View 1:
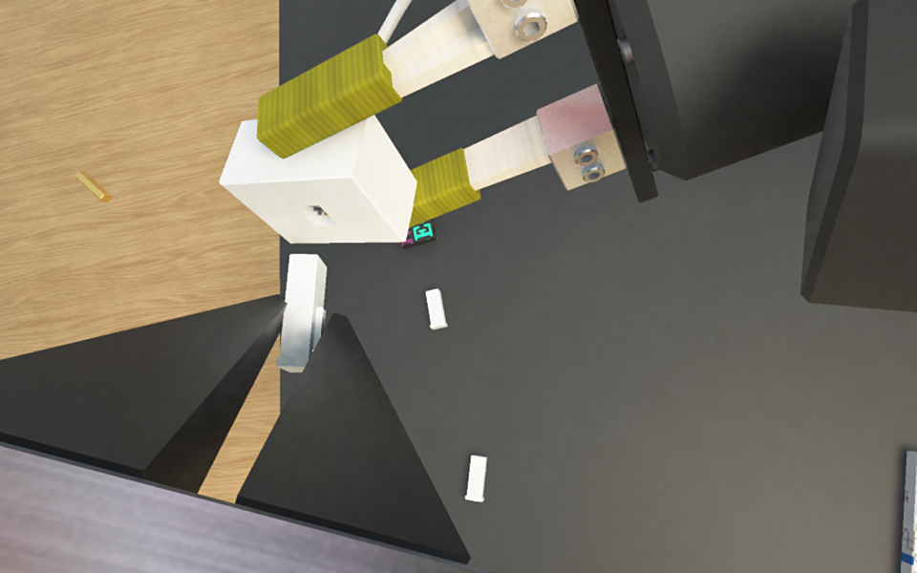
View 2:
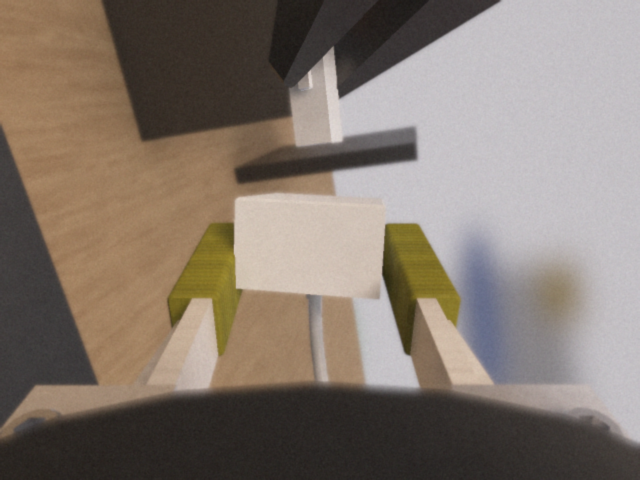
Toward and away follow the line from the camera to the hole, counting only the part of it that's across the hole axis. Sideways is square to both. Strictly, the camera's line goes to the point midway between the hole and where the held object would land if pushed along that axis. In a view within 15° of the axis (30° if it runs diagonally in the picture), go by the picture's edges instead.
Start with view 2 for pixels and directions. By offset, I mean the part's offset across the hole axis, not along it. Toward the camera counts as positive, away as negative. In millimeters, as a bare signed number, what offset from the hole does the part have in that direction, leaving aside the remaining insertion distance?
1.3
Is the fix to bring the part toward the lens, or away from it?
Away from the lens, 1.3 mm.
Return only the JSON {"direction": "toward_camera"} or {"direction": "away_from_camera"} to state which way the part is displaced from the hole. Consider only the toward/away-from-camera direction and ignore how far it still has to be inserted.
{"direction": "toward_camera"}
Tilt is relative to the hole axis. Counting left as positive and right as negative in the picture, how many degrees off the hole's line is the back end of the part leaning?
9°
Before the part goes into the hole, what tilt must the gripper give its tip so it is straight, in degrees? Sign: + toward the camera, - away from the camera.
+4°
